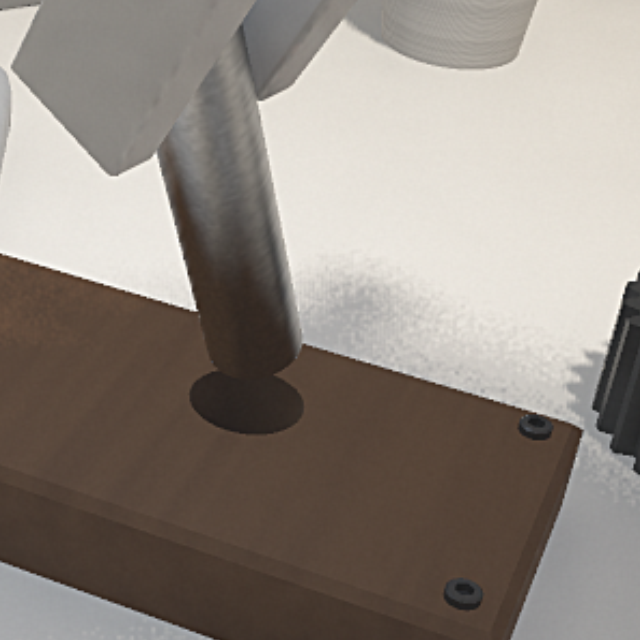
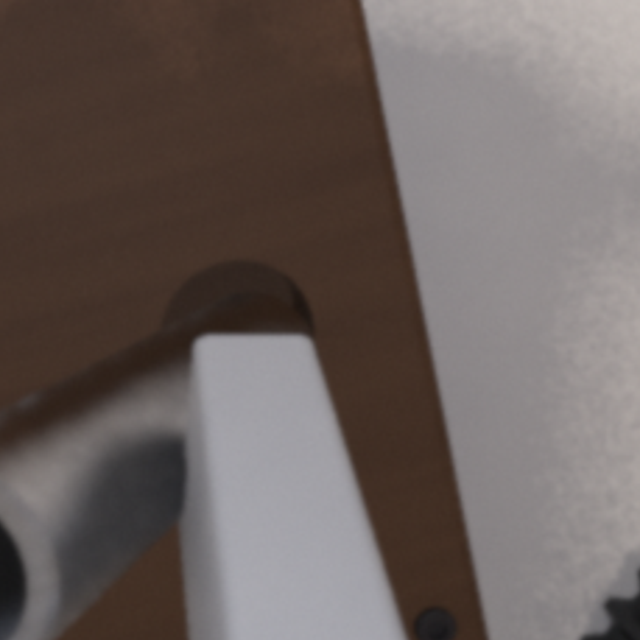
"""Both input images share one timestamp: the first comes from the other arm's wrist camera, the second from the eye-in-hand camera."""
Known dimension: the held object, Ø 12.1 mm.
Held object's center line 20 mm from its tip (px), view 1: (229, 231)
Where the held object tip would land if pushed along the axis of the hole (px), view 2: (236, 337)
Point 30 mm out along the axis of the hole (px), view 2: (291, 422)
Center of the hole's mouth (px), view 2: (237, 337)
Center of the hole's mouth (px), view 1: (246, 400)

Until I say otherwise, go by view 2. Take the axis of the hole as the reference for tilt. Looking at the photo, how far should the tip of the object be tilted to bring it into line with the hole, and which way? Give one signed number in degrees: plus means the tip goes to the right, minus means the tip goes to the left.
-22°

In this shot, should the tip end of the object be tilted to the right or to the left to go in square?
It should be tilted to the left.
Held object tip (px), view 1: (254, 343)
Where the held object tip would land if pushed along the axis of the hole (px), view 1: (246, 400)

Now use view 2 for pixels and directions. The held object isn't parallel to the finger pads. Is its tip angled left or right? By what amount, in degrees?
21 deg right
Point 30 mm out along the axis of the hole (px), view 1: (276, 195)

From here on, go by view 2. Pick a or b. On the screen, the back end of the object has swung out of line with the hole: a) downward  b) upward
b

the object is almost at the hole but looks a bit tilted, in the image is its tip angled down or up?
its tip is angled down.
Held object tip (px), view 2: (250, 358)
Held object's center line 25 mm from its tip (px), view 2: (174, 413)
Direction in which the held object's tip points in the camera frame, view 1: [0.22, 0.64, 0.73]
